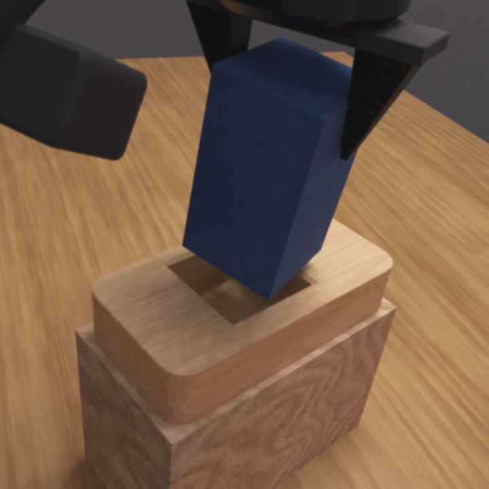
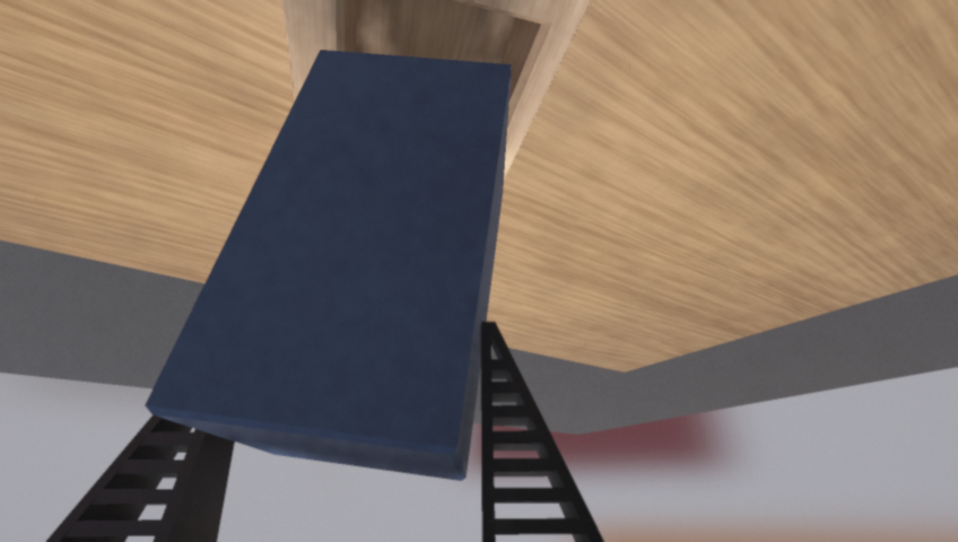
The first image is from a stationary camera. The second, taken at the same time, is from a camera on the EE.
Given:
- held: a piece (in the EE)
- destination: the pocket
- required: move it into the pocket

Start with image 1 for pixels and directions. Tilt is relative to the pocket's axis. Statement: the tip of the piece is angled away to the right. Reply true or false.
false
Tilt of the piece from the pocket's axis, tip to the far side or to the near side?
far side
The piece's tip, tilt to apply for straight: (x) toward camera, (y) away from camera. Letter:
x
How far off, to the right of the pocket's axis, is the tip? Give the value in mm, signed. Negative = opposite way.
+5
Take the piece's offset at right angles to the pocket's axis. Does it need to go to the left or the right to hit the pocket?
left
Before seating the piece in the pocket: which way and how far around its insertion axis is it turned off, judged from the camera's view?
counterclockwise 15°
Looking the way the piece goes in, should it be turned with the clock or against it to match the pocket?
With it
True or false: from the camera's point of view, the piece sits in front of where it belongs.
False
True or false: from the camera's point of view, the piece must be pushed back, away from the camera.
False
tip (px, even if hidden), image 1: (253, 249)
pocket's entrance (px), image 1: (239, 272)
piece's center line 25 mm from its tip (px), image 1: (264, 206)
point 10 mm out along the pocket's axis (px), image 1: (242, 254)
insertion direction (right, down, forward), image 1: [-0.10, 0.82, 0.57]
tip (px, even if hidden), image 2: (425, 129)
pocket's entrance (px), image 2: (431, 85)
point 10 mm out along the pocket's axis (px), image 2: (429, 110)
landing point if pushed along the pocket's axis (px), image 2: (427, 104)
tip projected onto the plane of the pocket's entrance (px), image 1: (250, 267)
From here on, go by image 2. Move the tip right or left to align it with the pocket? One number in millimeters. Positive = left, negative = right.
-1
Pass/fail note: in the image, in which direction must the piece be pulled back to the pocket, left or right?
Right
